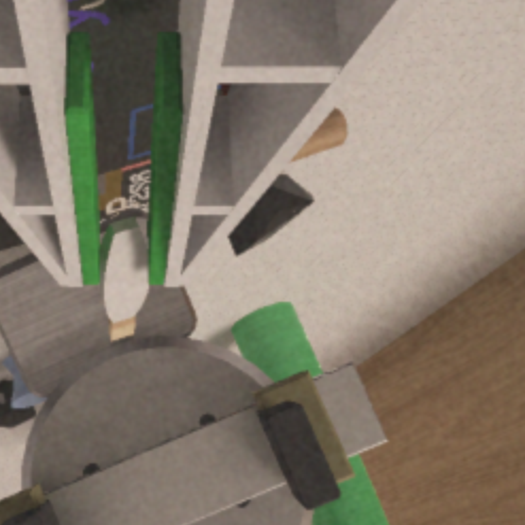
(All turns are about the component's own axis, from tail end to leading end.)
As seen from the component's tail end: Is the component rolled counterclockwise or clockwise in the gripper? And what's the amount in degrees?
counterclockwise, 20°

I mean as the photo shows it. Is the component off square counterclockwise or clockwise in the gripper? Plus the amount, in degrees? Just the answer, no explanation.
counterclockwise, 20°

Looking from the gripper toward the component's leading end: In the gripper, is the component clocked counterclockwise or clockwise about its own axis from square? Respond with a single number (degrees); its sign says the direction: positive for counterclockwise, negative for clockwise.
+20

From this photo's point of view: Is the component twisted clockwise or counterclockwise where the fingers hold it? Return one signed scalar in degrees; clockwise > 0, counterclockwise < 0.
-20
